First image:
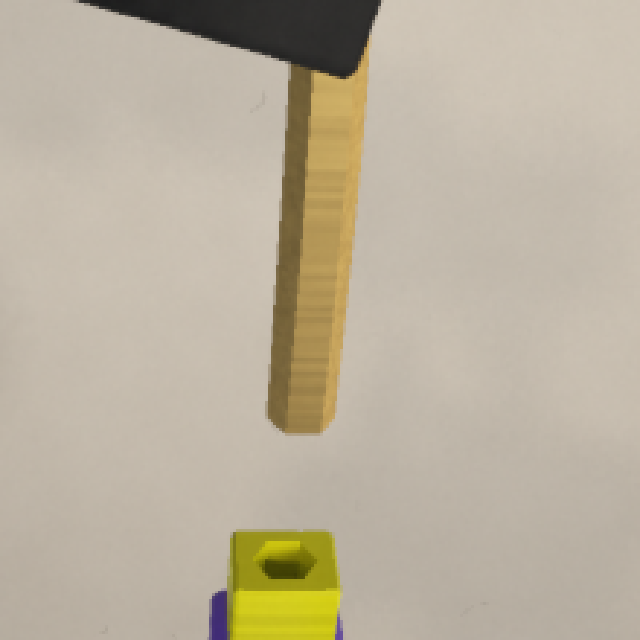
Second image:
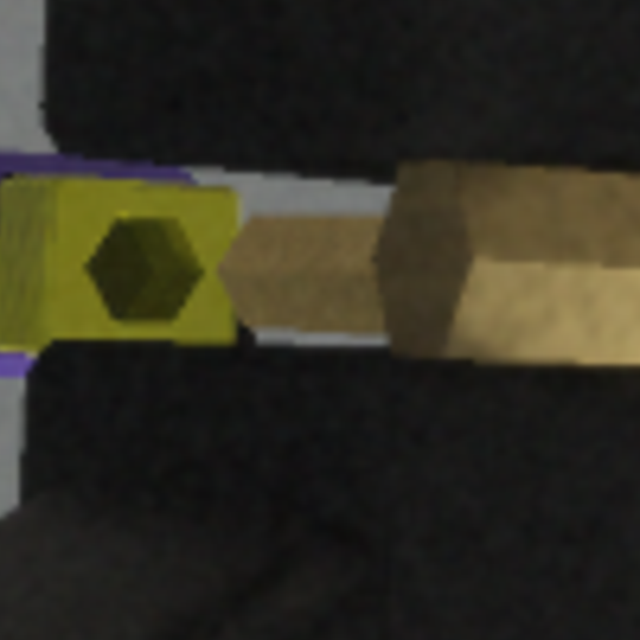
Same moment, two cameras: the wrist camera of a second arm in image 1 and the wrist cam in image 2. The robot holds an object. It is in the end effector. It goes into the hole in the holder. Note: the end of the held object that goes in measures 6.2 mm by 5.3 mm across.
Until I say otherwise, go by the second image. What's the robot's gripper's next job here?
It's lined up and straight, so push it straight in.
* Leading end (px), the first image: [300, 420]
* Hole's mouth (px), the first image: [285, 559]
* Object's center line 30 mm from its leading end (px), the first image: [327, 98]
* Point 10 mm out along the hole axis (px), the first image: [294, 479]
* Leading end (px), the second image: [274, 273]
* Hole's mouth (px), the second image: [145, 269]
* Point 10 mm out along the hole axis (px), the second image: [220, 271]
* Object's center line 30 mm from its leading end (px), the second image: [585, 280]
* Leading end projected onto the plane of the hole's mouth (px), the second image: [145, 269]
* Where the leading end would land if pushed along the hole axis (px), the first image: [285, 559]
